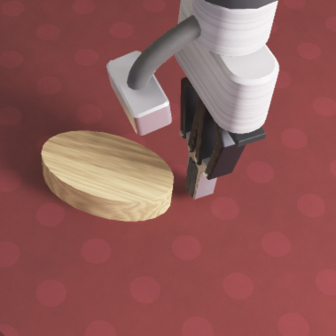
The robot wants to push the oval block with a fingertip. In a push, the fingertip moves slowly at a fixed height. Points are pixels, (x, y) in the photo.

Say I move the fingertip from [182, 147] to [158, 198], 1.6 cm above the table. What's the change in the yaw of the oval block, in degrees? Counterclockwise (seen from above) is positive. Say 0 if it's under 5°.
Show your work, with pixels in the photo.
In the photo, it goes mostly down.
The center of mass is at [106, 175].
The push's line passes right of the center of mass.
Pushing down, right of the center of mass, turns it clockwise.
Answer: -29
